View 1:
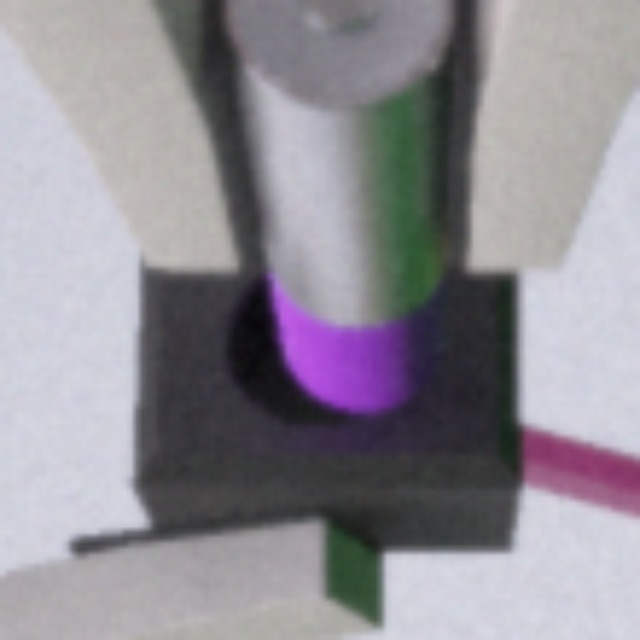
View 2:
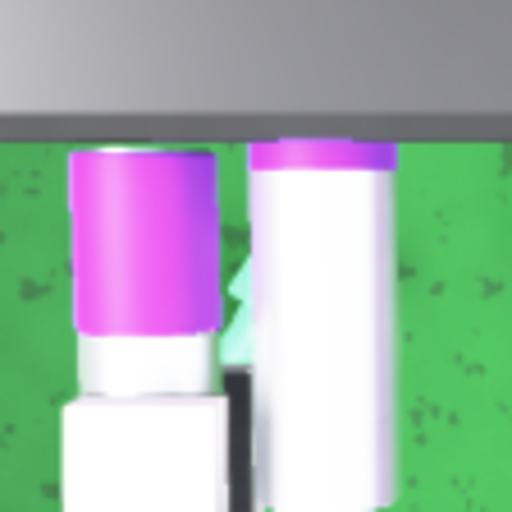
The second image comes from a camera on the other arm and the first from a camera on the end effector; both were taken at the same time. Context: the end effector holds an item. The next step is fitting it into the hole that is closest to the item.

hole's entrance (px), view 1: (316, 340)
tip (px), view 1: (365, 334)
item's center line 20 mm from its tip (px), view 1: (357, 228)
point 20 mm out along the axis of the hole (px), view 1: (301, 236)
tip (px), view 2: (143, 150)
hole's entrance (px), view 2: (131, 142)
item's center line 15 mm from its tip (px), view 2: (148, 303)
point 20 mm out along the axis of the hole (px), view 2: (138, 350)
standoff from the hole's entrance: 1 mm
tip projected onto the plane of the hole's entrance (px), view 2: (143, 142)
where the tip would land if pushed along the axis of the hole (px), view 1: (365, 338)
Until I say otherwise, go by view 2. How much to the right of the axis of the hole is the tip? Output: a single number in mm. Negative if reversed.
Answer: 1
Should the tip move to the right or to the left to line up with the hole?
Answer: left
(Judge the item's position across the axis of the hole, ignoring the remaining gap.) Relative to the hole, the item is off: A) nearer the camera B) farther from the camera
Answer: B
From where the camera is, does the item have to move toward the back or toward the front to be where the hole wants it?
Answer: front
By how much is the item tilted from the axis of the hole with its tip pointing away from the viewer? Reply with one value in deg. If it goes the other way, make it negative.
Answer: 0
